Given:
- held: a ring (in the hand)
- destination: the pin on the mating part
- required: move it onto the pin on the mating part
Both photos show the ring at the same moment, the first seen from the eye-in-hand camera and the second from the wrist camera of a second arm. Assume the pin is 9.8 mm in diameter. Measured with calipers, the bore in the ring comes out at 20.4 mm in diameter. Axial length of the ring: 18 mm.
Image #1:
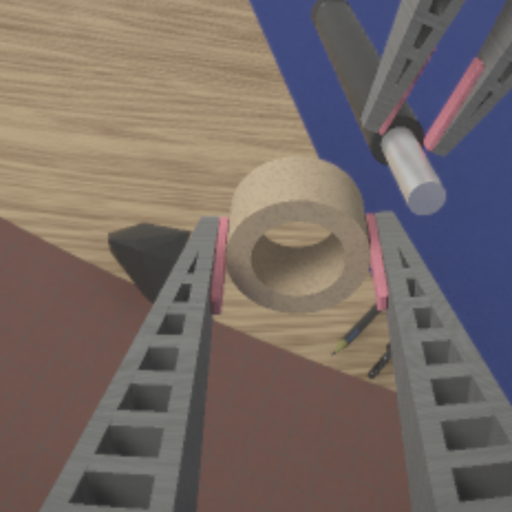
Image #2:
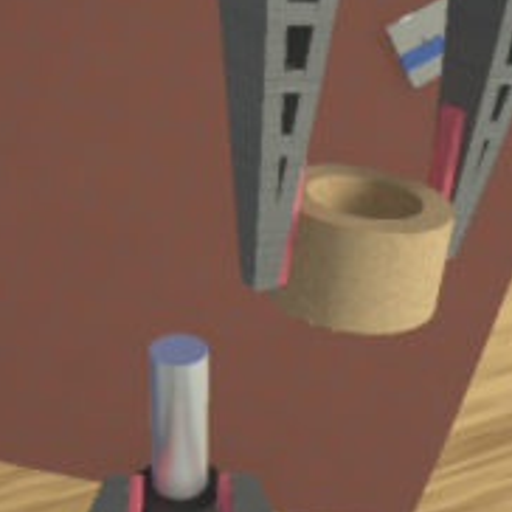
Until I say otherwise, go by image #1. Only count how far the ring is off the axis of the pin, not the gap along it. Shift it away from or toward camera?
Away
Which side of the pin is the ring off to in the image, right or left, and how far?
Left, 30.3 mm
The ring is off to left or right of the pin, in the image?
Left
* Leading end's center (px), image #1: (297, 212)
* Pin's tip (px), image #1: (427, 198)
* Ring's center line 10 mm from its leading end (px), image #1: (297, 237)
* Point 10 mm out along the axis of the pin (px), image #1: (438, 221)
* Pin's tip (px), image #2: (178, 349)
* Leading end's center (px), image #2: (348, 292)
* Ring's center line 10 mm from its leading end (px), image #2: (357, 240)
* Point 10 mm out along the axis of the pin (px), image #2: (177, 298)
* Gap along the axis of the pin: 3.3 mm
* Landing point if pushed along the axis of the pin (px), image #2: (346, 307)
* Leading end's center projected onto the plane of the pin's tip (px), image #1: (295, 205)
